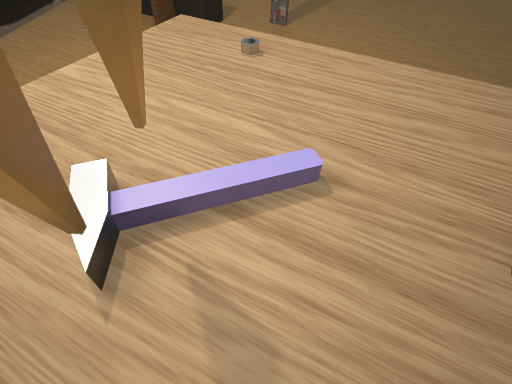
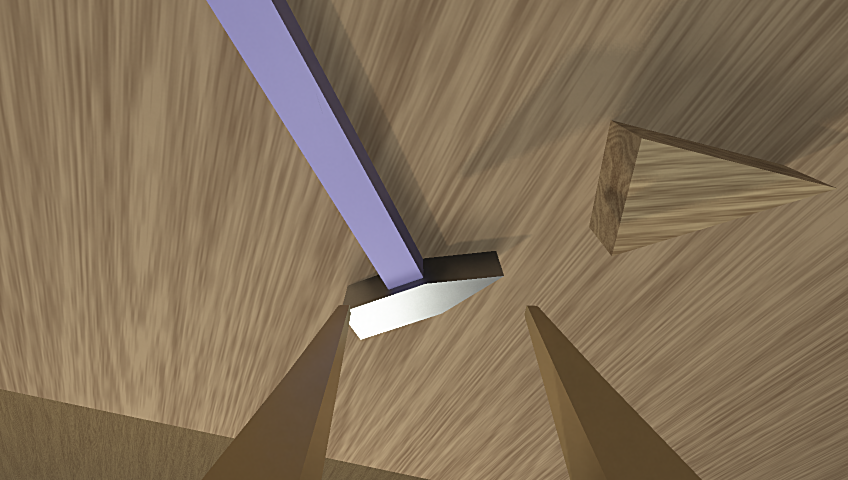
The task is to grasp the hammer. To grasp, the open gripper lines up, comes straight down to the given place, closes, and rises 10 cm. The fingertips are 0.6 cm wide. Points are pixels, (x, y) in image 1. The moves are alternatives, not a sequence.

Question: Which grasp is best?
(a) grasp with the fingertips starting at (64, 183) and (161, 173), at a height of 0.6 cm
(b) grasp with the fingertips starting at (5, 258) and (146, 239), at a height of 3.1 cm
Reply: (a)
